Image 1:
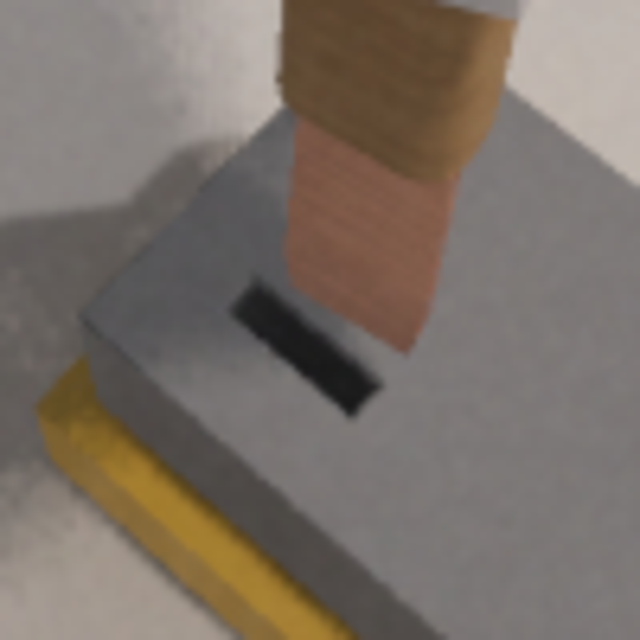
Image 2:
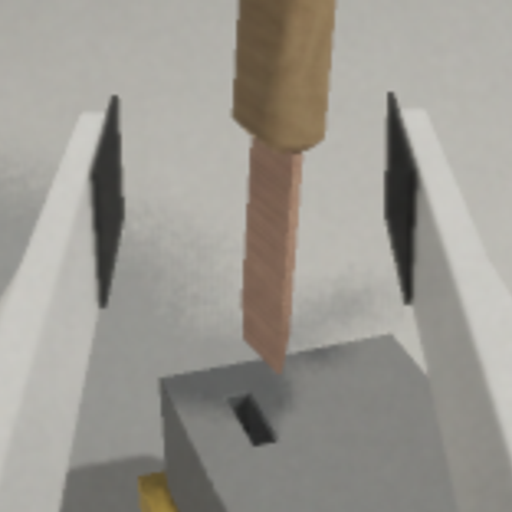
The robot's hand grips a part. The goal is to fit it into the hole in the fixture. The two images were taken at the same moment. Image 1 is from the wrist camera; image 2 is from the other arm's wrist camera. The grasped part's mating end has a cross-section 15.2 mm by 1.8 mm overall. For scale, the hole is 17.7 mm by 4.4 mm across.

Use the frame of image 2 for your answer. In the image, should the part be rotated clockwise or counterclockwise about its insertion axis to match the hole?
clockwise
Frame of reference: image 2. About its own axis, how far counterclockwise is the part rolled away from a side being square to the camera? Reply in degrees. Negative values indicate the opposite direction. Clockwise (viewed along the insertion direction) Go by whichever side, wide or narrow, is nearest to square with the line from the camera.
29
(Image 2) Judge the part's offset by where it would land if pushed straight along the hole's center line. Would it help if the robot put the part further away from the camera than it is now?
Yes
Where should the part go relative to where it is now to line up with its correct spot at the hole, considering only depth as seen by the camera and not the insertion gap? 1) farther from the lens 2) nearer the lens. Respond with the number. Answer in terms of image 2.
1
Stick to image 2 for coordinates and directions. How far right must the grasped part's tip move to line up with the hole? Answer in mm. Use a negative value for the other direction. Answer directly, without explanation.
-2.6
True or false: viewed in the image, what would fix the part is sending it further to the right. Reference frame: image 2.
False
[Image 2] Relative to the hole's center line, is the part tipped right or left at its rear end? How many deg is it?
Right, 5 deg
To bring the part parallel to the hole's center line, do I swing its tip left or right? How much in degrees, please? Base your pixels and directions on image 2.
Right, 5 deg
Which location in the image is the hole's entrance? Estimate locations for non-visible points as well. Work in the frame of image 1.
[301, 346]
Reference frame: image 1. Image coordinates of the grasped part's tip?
[351, 317]
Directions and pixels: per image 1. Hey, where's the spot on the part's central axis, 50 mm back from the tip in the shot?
[392, 57]
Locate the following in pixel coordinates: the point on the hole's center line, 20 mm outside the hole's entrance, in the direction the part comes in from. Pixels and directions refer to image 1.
[297, 273]
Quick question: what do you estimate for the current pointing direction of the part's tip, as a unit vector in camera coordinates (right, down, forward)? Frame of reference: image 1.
[-0.10, 0.60, 0.80]
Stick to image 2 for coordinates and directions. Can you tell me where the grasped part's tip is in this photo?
[262, 355]
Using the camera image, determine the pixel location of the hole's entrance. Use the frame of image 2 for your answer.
[250, 417]
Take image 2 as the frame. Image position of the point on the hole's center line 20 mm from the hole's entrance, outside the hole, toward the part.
[247, 327]
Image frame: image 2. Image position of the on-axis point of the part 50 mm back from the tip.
[280, 92]
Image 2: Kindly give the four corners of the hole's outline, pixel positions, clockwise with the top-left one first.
[225, 396], [247, 392], [276, 440], [253, 444]
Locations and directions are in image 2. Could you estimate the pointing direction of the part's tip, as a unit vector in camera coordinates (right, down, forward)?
[-0.07, 0.93, 0.37]
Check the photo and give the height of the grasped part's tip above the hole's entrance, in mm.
17.3 mm
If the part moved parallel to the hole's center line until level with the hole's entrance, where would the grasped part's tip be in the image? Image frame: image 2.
[264, 434]
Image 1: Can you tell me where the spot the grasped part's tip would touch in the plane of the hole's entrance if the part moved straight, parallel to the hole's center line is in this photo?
[350, 377]
